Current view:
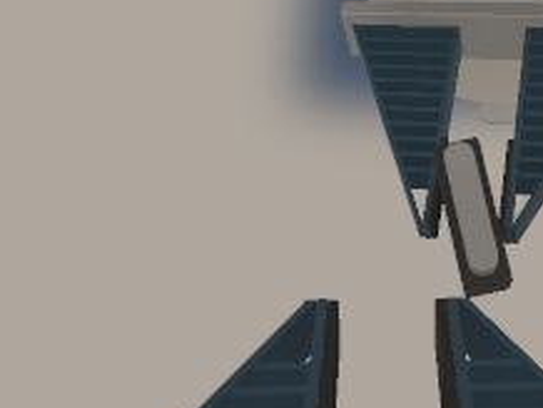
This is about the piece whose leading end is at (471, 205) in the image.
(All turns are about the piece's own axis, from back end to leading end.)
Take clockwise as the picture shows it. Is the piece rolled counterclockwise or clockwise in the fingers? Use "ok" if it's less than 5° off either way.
Counterclockwise

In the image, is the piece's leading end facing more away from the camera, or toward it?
Toward
